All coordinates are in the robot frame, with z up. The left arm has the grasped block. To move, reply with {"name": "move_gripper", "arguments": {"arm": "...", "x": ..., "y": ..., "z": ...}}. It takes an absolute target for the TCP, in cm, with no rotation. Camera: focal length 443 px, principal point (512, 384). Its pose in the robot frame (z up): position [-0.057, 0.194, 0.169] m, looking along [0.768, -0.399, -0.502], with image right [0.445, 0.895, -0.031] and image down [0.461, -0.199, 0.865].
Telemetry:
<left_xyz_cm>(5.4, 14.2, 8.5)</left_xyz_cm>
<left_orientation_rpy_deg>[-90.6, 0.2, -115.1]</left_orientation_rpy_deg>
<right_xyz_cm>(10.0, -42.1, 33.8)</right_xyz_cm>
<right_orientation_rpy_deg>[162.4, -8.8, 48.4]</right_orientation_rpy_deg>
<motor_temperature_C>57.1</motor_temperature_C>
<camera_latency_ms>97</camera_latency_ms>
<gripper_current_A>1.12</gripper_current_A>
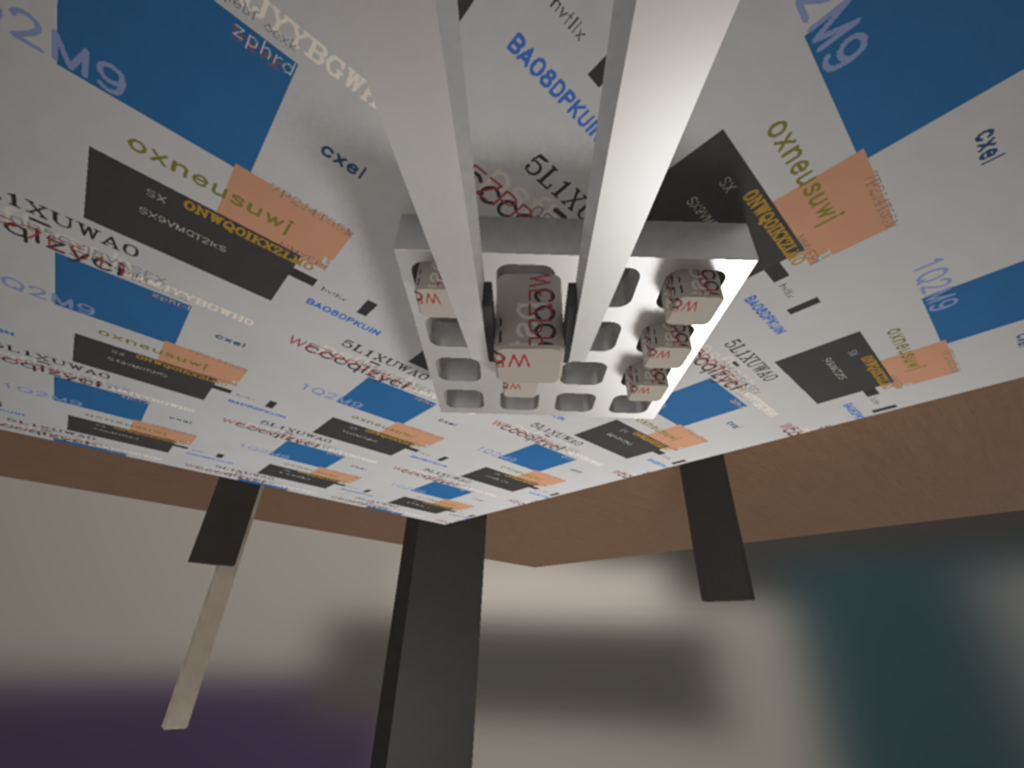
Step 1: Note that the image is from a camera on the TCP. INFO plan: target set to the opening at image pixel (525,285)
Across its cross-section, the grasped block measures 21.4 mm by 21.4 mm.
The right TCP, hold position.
{"name": "move_gripper", "arguments": {"arm": "right", "x": 10.0, "y": -42.1, "z": 33.8}}
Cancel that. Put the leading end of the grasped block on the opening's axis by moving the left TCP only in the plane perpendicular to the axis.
{"name": "move_gripper", "arguments": {"arm": "left", "x": 8.9, "y": 12.3, "z": 8.5}}
